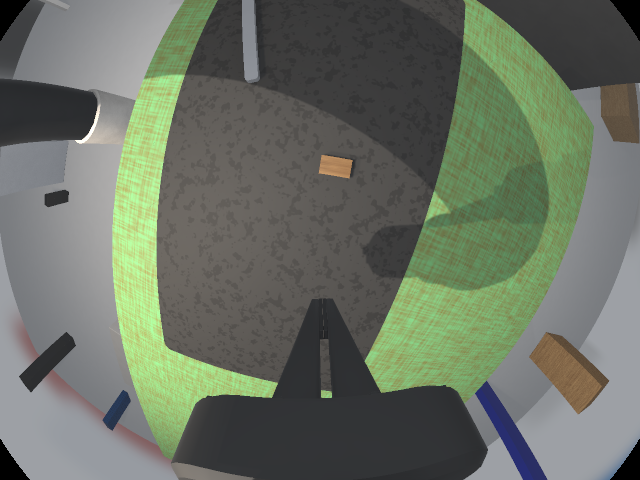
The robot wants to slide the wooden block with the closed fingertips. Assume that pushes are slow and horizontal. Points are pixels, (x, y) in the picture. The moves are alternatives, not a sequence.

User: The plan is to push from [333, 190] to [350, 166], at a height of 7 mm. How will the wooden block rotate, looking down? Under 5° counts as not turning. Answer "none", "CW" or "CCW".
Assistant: CCW

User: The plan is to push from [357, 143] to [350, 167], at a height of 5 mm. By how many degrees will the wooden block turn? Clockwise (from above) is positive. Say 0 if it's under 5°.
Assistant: 32

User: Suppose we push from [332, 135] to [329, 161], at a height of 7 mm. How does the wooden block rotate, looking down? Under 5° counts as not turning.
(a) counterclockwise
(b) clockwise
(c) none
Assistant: a

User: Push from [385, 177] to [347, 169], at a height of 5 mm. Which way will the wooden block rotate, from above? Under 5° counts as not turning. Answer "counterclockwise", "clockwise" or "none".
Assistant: none

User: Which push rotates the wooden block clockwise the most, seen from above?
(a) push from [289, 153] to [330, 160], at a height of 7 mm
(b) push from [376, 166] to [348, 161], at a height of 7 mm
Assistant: (a)
